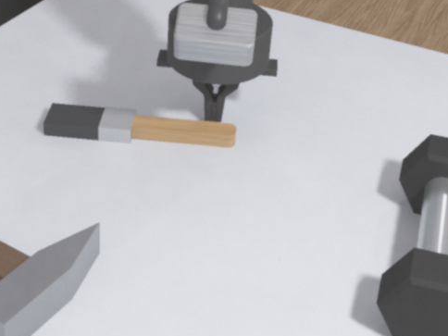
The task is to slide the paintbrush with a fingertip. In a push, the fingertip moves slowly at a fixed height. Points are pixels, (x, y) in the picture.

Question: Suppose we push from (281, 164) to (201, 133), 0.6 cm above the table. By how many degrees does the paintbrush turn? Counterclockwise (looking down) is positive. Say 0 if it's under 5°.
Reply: 11
